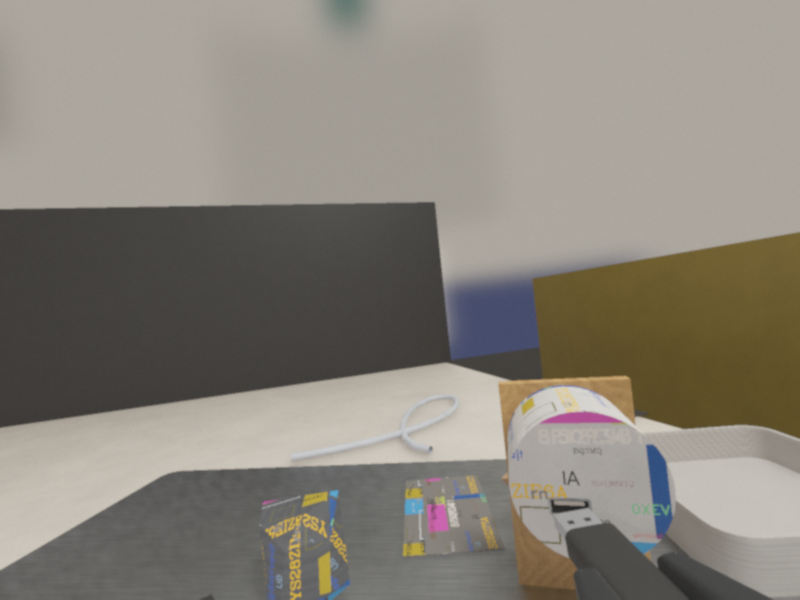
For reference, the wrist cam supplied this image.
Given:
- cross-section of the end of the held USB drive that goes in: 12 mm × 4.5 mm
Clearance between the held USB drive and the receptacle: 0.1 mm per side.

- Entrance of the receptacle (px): (569, 507)
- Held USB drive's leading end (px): (571, 517)
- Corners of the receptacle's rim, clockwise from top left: (550, 499), (588, 501), (589, 514), (551, 513)
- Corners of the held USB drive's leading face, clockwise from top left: (552, 514), (588, 507), (591, 521), (555, 527)
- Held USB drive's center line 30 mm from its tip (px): (630, 586)
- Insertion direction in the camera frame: [0.27, 0.00, 0.96]
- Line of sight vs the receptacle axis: 28 deg
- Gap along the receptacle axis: 9 mm
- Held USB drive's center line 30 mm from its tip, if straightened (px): (593, 586)
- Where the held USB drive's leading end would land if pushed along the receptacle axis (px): (567, 503)
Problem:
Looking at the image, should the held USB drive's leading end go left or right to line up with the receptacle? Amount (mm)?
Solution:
0 mm
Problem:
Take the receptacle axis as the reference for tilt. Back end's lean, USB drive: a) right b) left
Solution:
a
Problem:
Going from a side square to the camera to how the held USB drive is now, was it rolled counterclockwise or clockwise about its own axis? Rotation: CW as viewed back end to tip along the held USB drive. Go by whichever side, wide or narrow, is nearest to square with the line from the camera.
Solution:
Clockwise
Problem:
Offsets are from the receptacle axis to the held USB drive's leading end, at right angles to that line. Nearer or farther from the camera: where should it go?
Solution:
farther
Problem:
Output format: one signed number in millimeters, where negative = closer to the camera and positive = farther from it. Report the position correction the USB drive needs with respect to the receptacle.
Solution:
1
